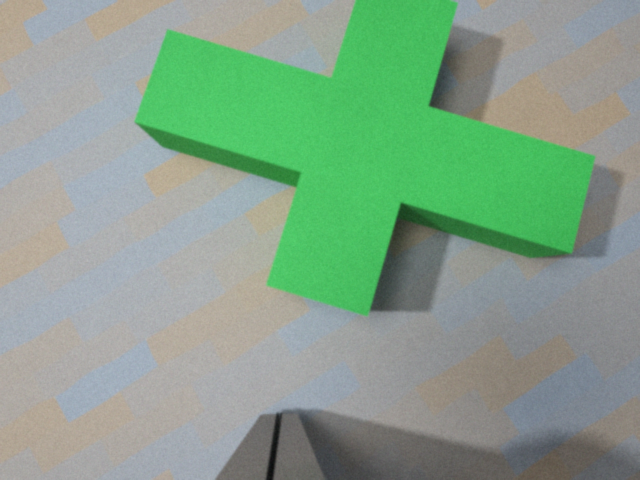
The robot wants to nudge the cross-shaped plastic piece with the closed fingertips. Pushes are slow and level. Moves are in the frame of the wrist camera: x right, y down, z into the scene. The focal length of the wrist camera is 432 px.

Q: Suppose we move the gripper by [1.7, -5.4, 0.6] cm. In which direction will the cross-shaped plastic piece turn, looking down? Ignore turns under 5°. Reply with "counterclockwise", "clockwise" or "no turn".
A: no turn
